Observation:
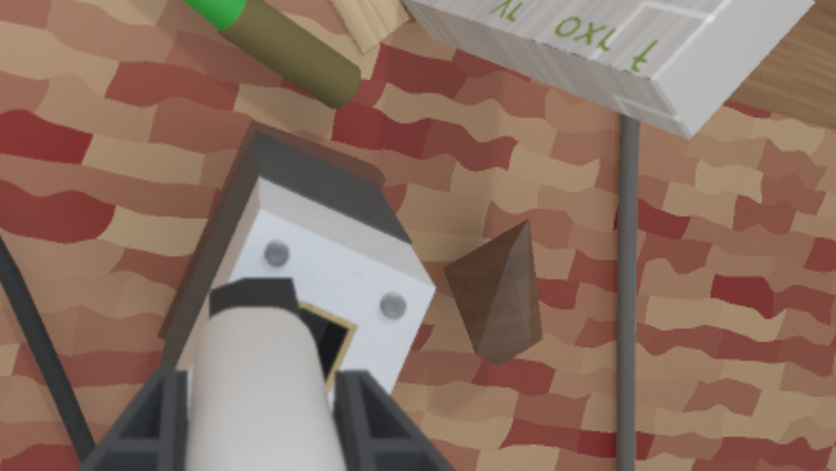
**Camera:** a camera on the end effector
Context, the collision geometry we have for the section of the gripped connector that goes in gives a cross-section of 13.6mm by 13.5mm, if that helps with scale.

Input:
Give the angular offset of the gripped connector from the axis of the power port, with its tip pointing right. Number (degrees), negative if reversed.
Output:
-2

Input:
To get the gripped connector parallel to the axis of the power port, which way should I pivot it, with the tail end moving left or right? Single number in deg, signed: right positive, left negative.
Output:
-2

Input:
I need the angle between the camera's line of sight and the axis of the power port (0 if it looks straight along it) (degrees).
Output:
23°

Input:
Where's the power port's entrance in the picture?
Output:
(294, 349)

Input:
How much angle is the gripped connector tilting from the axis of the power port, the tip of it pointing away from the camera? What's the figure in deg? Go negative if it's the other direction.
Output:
-1

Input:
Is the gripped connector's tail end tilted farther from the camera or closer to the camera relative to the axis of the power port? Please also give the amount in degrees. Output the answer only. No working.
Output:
farther, 1°

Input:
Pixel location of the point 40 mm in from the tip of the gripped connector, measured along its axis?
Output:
(262, 454)

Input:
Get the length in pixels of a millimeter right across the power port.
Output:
6.0

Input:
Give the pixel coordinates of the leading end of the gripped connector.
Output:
(251, 318)

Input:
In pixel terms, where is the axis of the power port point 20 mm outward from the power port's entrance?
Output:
(301, 408)

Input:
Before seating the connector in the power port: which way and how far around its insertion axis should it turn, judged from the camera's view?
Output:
clockwise 24°

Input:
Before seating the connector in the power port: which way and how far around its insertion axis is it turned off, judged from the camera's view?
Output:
counterclockwise 24°

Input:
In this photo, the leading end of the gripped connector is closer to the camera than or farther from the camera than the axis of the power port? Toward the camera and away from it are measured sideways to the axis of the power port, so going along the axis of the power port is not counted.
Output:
closer

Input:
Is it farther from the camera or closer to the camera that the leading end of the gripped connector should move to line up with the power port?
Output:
farther

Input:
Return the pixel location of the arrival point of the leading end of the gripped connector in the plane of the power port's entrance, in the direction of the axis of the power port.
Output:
(251, 310)

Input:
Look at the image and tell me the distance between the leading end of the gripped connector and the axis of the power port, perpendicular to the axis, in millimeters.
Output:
10 mm
